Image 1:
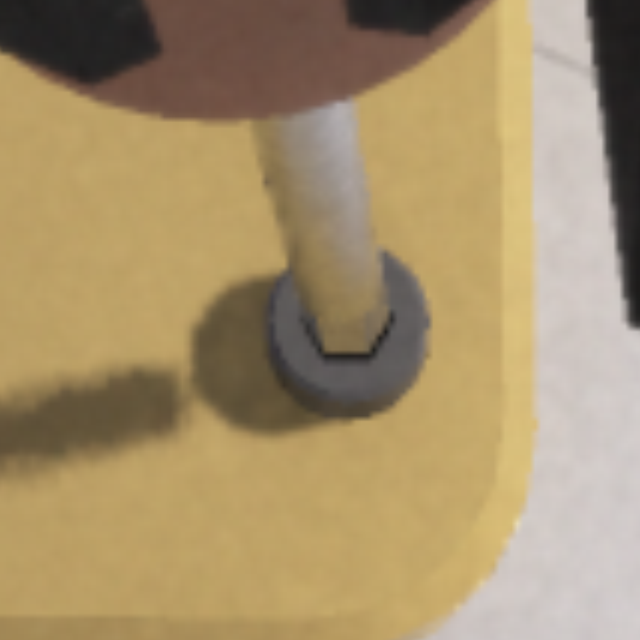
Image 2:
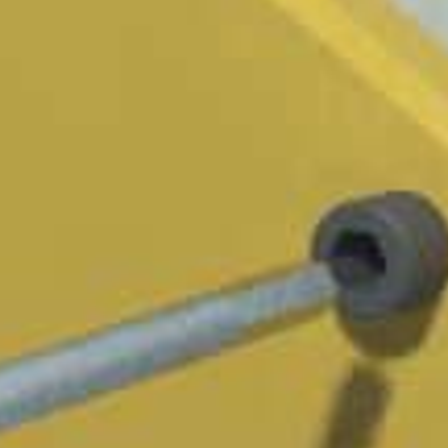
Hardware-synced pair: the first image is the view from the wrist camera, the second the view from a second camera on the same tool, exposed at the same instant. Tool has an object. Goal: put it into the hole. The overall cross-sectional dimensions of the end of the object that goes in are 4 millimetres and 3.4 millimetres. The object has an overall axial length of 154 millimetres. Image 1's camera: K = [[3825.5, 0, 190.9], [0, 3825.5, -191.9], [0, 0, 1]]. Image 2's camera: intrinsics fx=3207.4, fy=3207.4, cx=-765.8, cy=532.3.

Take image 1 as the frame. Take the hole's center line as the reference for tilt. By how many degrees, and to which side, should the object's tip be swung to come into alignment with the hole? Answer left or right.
3 degrees, left
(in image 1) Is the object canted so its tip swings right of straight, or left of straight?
Right
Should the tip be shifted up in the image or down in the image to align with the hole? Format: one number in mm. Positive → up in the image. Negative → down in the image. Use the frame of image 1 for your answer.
+1.1
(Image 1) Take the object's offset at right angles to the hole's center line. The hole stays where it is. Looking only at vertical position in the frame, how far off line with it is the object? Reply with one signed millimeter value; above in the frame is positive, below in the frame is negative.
-1.1 mm
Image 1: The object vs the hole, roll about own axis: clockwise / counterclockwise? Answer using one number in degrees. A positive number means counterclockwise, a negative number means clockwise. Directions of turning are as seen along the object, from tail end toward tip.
+1
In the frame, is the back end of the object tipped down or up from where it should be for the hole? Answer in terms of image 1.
down
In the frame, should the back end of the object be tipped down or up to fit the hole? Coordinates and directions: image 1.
up
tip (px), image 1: (346, 318)
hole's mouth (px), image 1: (347, 319)
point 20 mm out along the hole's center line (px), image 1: (351, 222)
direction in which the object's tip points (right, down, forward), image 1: [0.08, 0.30, 0.95]
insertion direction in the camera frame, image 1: [0.03, 0.33, 0.94]
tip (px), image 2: (314, 287)
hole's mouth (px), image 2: (356, 261)
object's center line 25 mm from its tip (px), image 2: (53, 378)
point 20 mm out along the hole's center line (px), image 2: (156, 312)
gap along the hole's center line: 5.6 mm
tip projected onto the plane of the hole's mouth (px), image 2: (368, 273)
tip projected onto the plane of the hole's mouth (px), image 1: (345, 342)
